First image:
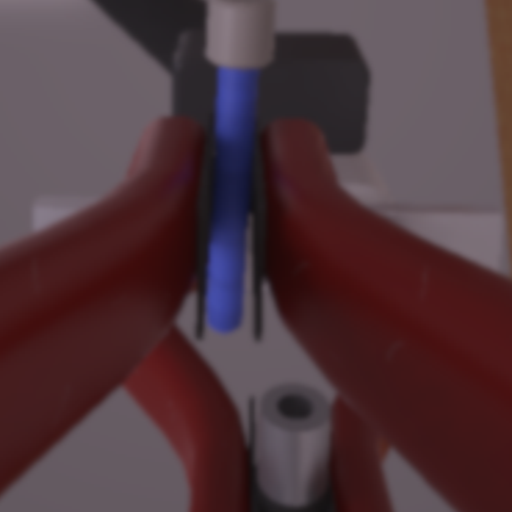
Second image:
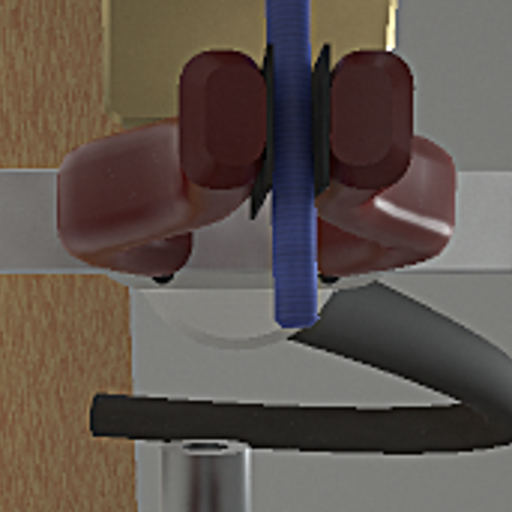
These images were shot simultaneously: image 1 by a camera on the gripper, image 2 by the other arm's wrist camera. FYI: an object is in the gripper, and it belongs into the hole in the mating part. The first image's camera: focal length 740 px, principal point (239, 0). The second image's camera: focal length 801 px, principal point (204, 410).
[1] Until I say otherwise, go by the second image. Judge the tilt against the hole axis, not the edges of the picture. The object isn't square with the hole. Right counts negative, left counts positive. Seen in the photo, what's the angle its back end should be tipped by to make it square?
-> -2.1°
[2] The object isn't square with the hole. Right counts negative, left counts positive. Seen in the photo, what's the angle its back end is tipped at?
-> 2.1°
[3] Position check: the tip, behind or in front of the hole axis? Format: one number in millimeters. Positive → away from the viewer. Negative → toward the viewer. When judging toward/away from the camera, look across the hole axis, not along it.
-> 2
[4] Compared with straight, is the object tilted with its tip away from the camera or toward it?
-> It's tilted with its tip toward the camera.
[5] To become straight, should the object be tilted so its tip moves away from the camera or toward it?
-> It should be tilted so its tip moves away from the camera.
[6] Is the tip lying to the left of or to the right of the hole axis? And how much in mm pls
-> 9 mm right
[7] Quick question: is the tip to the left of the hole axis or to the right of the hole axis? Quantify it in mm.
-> 9 mm right
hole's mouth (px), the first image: (295, 406)
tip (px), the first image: (224, 325)
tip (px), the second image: (296, 326)
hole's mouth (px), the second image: (204, 446)
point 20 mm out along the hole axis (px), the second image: (204, 235)
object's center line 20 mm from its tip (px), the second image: (290, 117)
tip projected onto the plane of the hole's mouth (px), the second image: (294, 444)
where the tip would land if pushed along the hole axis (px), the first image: (222, 412)
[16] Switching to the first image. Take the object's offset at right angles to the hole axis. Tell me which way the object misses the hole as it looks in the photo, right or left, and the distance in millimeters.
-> Left, 9 millimeters
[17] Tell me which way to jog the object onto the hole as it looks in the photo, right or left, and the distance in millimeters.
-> Right, 9 millimeters
